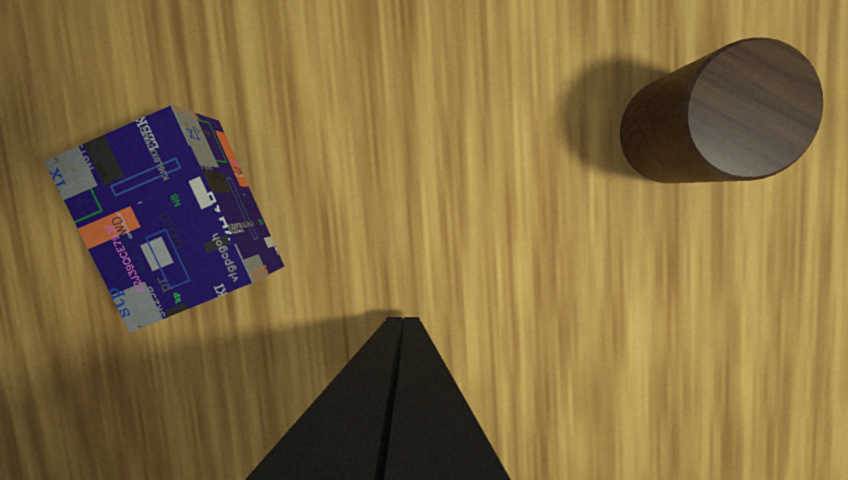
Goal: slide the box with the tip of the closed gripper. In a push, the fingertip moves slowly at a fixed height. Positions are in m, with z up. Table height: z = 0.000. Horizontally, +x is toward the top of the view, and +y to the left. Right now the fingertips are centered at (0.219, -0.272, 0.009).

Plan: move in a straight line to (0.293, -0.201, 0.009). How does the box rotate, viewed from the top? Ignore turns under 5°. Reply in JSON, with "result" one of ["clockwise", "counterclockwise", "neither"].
{"result": "counterclockwise"}

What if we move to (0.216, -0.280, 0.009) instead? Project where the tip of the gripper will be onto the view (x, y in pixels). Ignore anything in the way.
(423, 337)

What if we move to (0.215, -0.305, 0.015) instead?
(490, 345)
